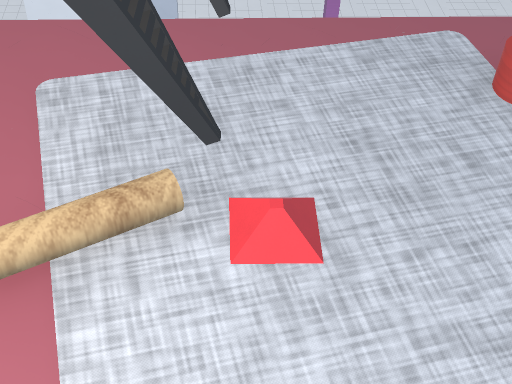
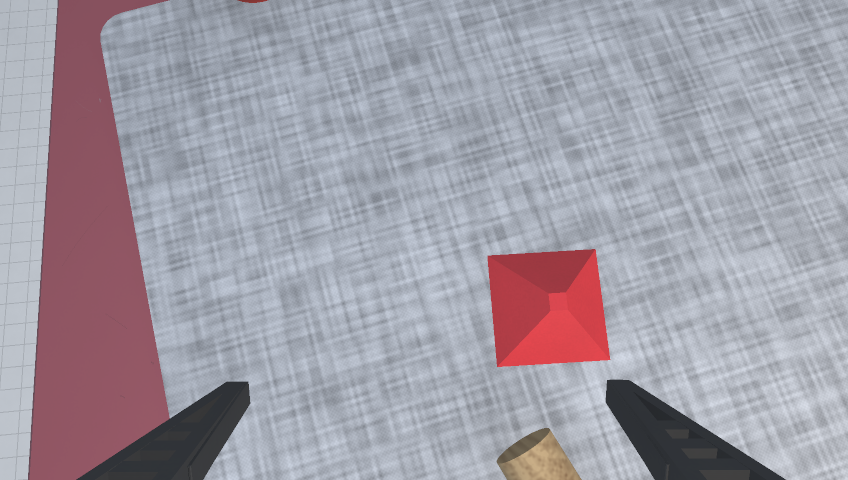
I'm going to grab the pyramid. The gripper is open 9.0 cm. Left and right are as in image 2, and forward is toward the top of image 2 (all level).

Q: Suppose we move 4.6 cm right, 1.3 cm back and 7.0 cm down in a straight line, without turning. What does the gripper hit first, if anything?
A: The table
